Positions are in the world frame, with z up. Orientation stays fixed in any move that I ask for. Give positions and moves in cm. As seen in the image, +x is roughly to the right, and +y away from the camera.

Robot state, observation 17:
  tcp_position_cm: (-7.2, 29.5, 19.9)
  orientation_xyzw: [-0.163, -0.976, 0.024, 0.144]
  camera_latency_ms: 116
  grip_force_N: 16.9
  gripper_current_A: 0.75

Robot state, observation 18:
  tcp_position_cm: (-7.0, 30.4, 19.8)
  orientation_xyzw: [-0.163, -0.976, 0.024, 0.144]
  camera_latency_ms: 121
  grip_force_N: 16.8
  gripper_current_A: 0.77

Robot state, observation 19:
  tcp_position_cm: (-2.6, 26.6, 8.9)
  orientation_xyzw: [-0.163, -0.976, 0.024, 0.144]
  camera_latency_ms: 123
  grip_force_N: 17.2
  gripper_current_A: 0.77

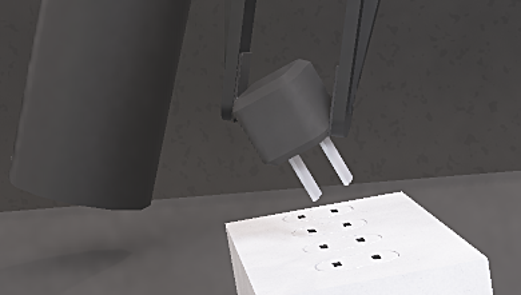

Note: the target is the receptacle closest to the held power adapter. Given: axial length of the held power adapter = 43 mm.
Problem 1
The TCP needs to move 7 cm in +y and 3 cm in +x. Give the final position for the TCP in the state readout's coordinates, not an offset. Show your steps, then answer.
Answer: Now at (-2.6, 26.6, 8.9)
Move by (3.0, 7.0, 0.0)
x: -2.6 + 3.0 = 0.4
y: 26.6 + 7.0 = 33.6
z: 8.9 + 0.0 = 8.9
Answer: (0.4, 33.6, 8.9)
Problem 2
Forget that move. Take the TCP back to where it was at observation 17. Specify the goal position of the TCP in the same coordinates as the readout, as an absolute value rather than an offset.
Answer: (-7.2, 29.5, 19.9)
